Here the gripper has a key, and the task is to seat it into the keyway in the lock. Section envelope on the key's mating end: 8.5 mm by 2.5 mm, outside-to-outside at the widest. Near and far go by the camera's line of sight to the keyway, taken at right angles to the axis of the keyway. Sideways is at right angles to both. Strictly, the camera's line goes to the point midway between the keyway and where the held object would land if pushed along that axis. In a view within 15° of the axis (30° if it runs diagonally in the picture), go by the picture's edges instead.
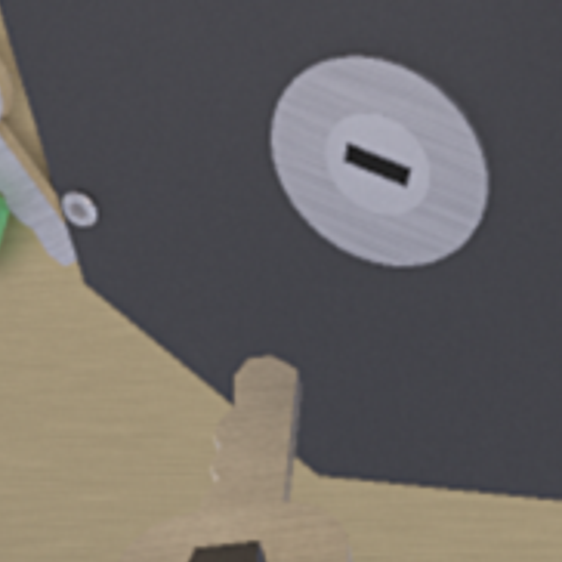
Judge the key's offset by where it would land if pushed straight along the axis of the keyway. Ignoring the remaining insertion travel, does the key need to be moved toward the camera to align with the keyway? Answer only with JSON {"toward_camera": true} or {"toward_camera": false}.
{"toward_camera": false}
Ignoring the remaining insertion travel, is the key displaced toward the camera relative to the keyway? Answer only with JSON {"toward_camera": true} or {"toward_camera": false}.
{"toward_camera": true}
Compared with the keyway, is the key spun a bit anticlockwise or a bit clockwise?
anticlockwise
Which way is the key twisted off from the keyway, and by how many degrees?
Counterclockwise, 21.2°
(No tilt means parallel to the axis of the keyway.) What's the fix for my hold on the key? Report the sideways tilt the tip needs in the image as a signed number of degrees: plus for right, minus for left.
17.6°
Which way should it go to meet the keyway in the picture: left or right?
Left
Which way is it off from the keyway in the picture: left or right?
Right
